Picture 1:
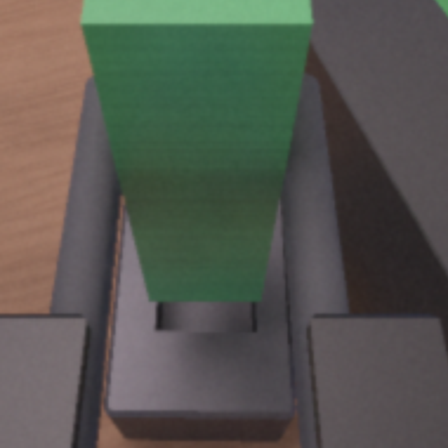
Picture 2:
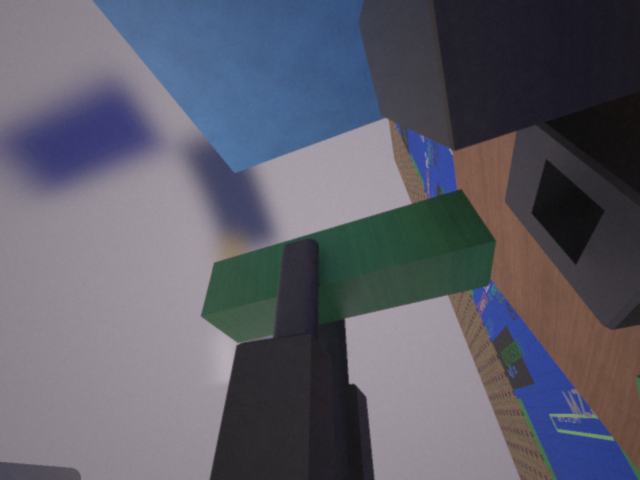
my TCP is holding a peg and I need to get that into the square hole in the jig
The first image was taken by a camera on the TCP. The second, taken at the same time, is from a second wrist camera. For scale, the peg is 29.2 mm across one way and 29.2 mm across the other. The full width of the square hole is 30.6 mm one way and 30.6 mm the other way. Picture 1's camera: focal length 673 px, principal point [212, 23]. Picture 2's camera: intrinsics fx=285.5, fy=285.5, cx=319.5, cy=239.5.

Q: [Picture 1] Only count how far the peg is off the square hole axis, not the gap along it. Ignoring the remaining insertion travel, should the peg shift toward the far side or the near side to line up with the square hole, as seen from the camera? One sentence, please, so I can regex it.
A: It should shift toward the far side.
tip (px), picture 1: [205, 246]
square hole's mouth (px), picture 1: [206, 280]
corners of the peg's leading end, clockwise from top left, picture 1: [154, 196], [256, 196], [260, 301], [149, 301]
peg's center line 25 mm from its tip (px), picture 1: [204, 209]
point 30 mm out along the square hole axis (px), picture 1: [205, 245]
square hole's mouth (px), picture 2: [561, 212]
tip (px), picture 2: [475, 237]
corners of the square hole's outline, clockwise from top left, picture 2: [546, 158], [604, 210], [575, 265], [531, 213]
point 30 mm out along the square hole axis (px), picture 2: [479, 233]
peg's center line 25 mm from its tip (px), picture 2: [413, 253]
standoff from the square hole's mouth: 32 mm
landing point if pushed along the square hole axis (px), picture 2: [563, 214]
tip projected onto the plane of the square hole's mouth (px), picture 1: [206, 284]
